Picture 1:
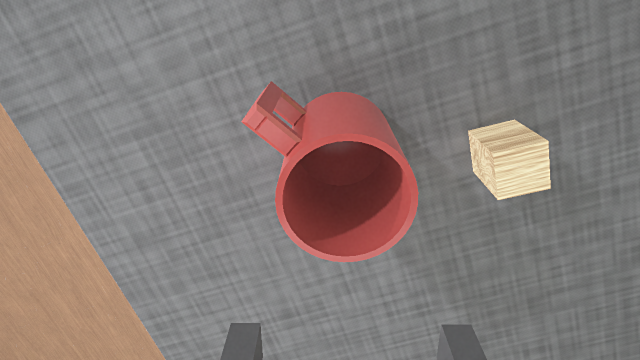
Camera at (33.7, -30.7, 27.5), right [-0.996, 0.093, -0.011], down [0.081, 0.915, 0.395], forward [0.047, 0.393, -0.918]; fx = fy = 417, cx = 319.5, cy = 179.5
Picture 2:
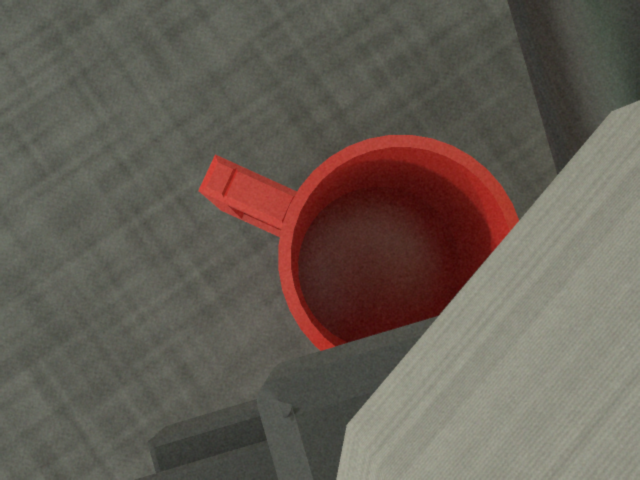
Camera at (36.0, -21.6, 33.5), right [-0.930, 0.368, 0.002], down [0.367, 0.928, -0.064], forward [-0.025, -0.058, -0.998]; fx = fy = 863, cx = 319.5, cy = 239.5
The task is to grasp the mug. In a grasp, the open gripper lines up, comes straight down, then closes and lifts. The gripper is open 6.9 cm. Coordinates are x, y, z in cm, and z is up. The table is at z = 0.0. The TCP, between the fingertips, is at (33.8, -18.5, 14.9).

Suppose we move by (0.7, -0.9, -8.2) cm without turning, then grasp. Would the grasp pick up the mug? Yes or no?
No

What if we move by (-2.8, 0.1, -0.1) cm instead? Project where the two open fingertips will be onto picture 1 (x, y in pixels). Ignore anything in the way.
(333, 331) and (508, 332)

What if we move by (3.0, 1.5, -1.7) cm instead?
(207, 339) and (360, 340)

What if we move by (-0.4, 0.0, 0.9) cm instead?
(269, 353) and (453, 354)
